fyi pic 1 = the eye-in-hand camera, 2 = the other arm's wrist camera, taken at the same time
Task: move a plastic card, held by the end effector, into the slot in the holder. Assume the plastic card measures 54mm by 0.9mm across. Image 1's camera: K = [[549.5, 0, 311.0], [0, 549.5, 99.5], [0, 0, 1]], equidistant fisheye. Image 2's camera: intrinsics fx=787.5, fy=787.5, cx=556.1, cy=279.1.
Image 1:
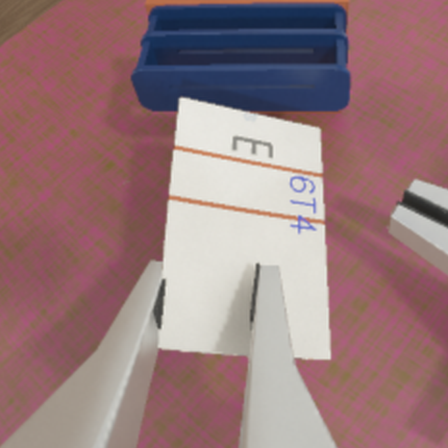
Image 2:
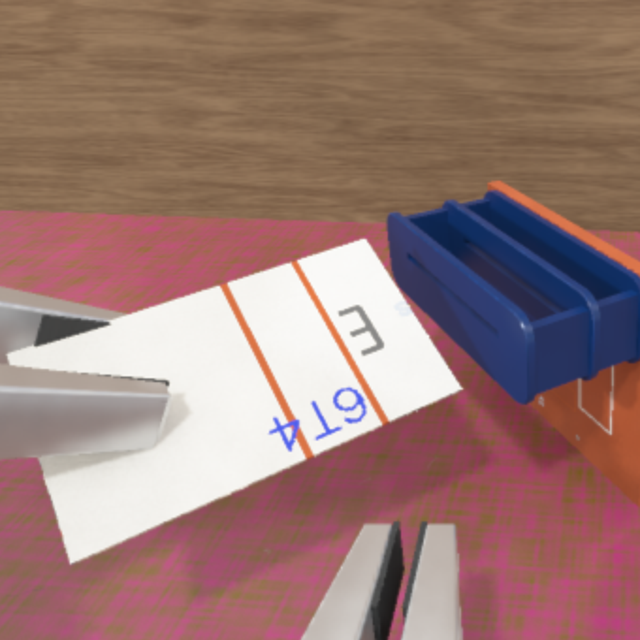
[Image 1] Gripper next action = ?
Swing the plastic card's back end 2.4 degrees to the left and 3.8 degrees toward the viewer, pivoting on its tip. Twist it 24.7 degrees anticlockwise, as seen from its back end. Move the plastic card 5.1 mm to the left and 1.4 mm away from the viewer. Then slide it straight in.
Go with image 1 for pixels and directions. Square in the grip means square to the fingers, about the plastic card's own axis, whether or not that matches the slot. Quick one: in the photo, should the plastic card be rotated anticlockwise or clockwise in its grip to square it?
It should be rotated anticlockwise in its grip.
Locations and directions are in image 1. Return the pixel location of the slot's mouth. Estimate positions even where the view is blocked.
(241, 87)
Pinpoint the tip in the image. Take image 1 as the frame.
(252, 113)
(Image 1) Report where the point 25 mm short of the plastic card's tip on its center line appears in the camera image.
(250, 175)
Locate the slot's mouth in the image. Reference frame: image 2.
(448, 291)
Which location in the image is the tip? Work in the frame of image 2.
(410, 310)
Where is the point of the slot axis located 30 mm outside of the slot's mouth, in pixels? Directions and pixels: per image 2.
(342, 321)
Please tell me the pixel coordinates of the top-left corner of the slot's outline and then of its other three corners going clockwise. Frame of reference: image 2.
(407, 251), (497, 330), (498, 338), (408, 258)
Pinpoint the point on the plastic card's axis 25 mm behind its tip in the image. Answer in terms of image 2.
(318, 345)
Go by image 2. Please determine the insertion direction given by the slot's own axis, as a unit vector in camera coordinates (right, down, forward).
[0.84, -0.25, 0.49]
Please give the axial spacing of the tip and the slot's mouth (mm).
13.3 mm
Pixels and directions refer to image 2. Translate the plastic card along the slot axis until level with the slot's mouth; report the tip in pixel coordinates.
(457, 296)
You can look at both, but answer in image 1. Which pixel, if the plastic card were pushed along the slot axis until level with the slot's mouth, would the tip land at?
(254, 85)
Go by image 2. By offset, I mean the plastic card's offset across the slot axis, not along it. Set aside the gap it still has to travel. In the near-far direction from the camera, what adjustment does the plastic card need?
Move it farther from the camera.
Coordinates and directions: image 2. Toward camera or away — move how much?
4.8 mm away from the camera.
